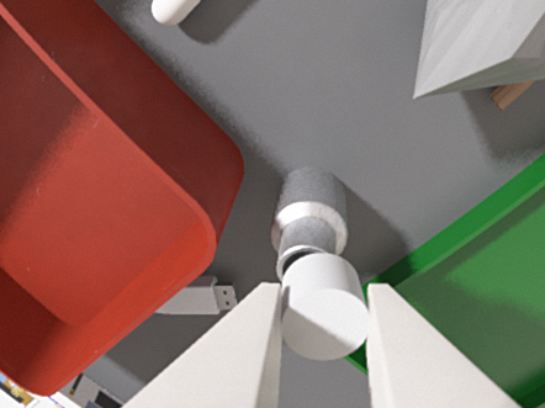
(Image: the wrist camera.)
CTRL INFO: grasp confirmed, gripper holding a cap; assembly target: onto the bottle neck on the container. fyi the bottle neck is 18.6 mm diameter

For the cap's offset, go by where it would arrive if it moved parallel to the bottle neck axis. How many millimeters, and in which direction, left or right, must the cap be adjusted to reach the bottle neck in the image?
4.5 mm, left

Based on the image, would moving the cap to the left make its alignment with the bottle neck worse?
No

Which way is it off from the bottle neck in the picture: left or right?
Right

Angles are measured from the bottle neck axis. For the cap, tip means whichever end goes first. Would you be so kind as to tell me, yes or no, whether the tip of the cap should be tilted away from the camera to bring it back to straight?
No

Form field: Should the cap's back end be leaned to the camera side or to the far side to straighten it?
The back end should be leaned 8° to the far side.

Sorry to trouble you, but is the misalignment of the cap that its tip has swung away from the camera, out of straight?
Yes

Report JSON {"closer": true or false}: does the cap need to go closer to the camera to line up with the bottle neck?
{"closer": true}

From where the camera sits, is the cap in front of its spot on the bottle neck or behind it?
behind

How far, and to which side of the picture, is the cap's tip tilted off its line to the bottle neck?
4° to the left
